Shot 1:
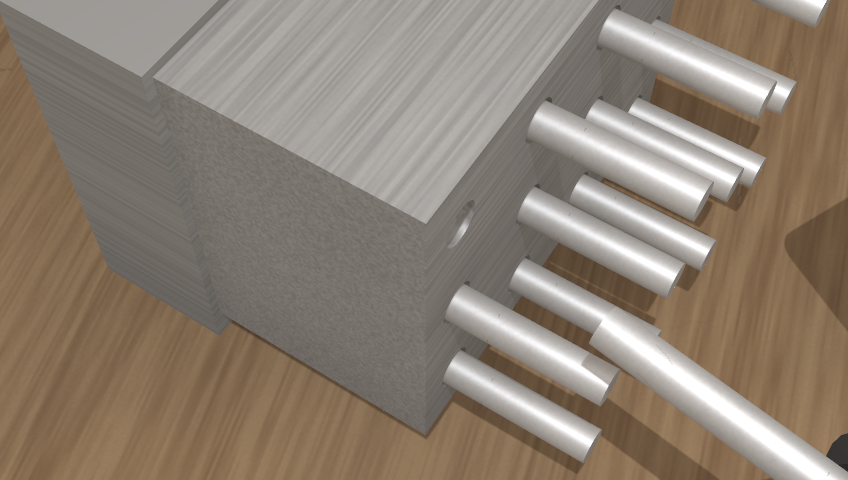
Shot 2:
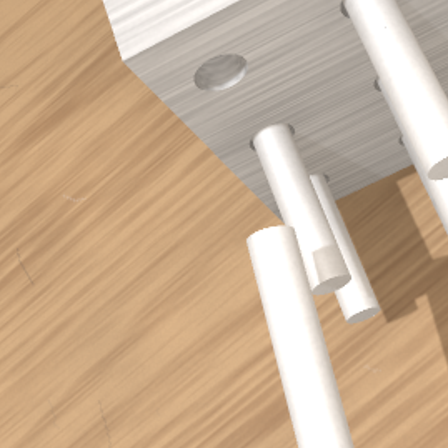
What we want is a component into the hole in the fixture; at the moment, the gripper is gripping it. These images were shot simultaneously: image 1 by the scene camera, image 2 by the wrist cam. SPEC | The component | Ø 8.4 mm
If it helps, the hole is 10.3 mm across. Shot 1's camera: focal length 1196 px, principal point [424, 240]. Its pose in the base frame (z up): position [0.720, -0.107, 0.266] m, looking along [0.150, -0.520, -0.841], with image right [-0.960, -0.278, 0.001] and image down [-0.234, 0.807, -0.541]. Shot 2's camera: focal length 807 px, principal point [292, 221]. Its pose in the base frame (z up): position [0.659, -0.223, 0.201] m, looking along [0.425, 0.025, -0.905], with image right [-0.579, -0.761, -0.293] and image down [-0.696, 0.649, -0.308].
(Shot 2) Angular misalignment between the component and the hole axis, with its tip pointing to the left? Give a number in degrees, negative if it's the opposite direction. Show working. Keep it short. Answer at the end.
Tip at [270, 235]
30 mm back along its center line: [316, 411]
If it were straight, that would be at [334, 403]
The difference has a component of 19.7 px to the left
At about 6.45 px/mm, that's 19.7 / 6.45 = 3.1 mm
Its tail end leans asin(3.1 / 30) = 6° that way, so its tip points to the right
So: -6
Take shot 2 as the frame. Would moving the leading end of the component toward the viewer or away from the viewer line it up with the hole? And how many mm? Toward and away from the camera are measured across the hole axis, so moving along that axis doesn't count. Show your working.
Shot 2: tip at [270, 235], hole at [221, 73]
Shot 1: tip at [603, 325], hole at [460, 224]
Let g be the gap along the axis, d the offset away from shot 2's camera, and s the offset to the right in shot 2
s ≈ -2.1 mm
In shot 2 it looks 28.0 mm out along the axis: 0.82 g + 0.57 d + 0.01 s = 28.0
In shot 1 it looks 3.9 mm across the axis (down is positive): 0.65 d - 0.76 s = 3.9
Solving: g = 31.7 mm, d = 3.5 mm
So: 3.5 mm toward
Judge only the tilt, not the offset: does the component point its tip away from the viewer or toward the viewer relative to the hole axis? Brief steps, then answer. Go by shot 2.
If it were straight, the component would be seen about 67° from end-on
It's seen about 72° from end-on
Its tail end leans 72 - 67 = 5° away from the viewer, so its tip points toward the viewer
So: toward
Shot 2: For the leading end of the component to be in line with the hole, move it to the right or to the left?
right
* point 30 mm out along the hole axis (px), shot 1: [604, 301]
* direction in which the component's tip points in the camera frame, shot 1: [-0.77, -0.57, 0.29]
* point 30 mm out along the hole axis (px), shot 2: [275, 214]
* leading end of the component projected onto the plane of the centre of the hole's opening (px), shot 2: [214, 87]
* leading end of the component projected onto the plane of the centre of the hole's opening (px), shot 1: [452, 244]
